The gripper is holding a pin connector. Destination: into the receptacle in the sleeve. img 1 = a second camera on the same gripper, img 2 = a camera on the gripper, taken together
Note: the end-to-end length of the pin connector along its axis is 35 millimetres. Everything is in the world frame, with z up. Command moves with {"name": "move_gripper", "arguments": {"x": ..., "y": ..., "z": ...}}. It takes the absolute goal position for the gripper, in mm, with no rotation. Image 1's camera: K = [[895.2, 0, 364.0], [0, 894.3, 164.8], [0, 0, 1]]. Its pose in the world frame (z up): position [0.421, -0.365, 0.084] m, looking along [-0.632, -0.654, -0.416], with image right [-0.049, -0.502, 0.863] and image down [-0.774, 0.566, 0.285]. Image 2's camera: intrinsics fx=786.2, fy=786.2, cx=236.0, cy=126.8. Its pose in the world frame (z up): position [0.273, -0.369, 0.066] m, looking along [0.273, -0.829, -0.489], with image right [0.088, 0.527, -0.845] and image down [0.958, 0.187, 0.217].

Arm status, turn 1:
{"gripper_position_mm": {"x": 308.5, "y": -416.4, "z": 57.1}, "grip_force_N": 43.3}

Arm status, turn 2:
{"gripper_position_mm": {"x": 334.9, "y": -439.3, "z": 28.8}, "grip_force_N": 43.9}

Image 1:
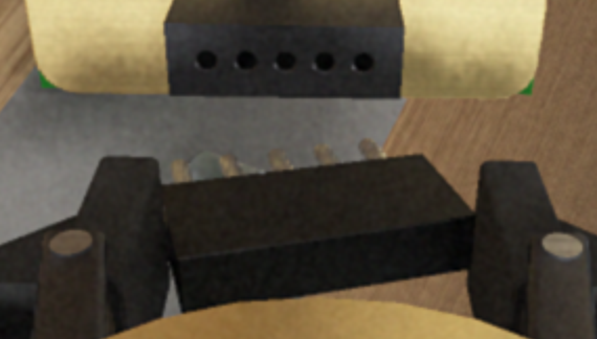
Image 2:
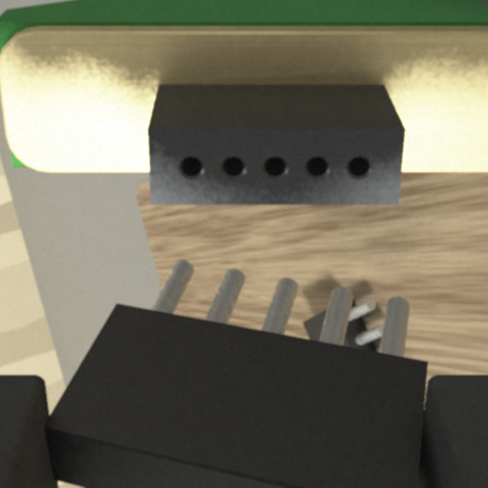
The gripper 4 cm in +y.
{"name": "move_gripper", "arguments": {"x": 334.9, "y": -399.3, "z": 28.8}}
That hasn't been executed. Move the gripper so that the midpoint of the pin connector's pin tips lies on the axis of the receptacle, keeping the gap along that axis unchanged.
{"name": "move_gripper", "arguments": {"x": 334.8, "y": -439.3, "z": 28.8}}
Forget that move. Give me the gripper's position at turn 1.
{"x": 308.5, "y": -416.4, "z": 57.1}
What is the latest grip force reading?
43.9 N
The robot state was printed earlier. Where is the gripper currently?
{"x": 334.9, "y": -439.3, "z": 28.8}
